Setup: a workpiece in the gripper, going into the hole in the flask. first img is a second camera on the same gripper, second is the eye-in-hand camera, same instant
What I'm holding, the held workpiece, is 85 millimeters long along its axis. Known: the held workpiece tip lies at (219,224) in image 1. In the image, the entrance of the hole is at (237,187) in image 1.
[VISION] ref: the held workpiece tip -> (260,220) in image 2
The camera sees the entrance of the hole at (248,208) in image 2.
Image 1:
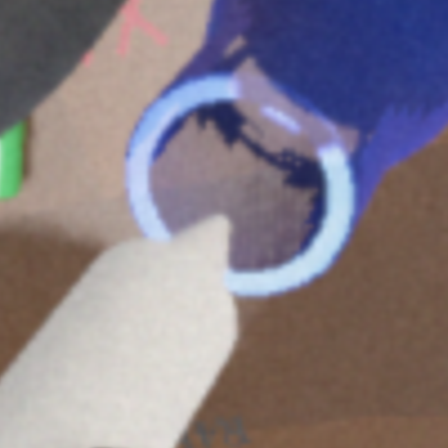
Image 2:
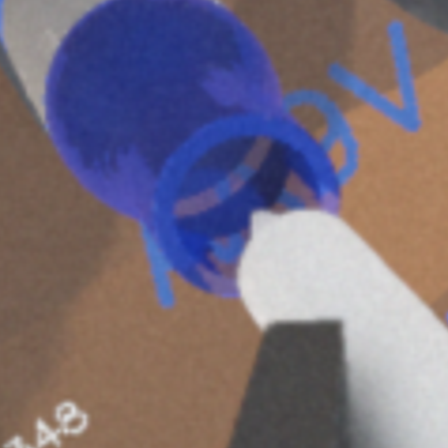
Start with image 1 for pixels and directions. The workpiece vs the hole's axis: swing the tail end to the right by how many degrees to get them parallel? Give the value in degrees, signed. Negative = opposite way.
0

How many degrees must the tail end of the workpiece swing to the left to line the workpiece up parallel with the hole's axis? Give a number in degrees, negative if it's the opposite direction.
0
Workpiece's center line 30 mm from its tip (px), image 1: (113,377)
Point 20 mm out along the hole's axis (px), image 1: (175,277)
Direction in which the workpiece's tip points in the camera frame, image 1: [0.31, -0.31, 0.90]
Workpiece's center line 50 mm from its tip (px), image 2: (396,387)
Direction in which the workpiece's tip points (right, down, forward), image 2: [-0.35, -0.25, 0.90]
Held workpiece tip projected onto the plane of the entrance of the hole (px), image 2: (245,202)
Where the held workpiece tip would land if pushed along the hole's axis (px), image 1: (239,195)
